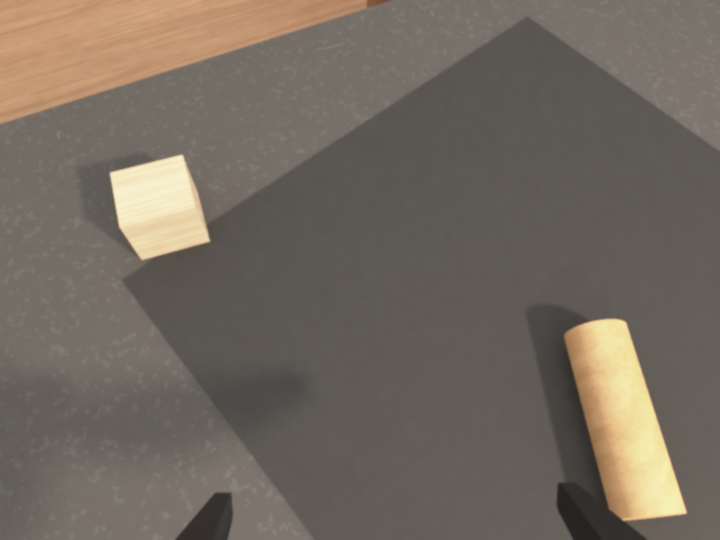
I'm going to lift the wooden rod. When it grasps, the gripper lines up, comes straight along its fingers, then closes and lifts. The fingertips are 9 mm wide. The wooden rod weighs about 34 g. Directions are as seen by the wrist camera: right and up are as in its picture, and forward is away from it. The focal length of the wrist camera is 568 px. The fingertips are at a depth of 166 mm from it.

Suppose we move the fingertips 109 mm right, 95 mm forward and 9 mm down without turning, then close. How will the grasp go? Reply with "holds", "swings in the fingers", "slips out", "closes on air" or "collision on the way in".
holds

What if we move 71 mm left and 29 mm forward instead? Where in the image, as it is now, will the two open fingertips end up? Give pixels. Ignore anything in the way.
(44, 468) and (323, 460)

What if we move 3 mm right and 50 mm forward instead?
(268, 449) and (518, 442)
